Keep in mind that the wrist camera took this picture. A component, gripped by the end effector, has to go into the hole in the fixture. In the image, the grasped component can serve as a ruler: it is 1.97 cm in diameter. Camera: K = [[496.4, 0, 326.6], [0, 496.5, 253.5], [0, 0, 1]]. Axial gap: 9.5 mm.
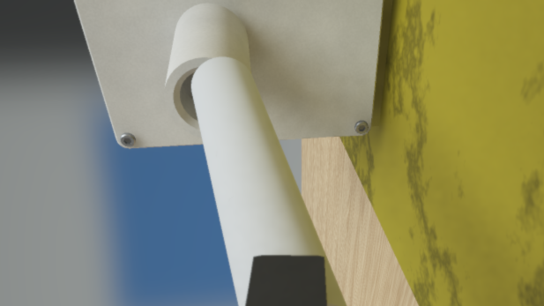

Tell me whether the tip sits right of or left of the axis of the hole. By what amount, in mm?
right, 4 mm
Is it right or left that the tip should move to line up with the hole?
left
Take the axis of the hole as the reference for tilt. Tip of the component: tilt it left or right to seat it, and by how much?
Right by 8°
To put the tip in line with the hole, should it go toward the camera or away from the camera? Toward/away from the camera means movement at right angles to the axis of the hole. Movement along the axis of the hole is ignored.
away
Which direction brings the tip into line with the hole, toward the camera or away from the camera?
away
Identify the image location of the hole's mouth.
(209, 100)
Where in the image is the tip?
(223, 87)
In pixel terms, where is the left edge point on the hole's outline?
(179, 98)
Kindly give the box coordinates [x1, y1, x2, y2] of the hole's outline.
[179, 72, 239, 126]
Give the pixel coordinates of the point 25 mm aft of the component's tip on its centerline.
(236, 128)
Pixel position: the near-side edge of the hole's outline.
(210, 72)
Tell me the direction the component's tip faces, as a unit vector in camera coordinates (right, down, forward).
[-0.28, -0.69, 0.67]
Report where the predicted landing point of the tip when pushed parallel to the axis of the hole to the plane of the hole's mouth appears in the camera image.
(223, 74)
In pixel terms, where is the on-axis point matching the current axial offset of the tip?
(209, 114)
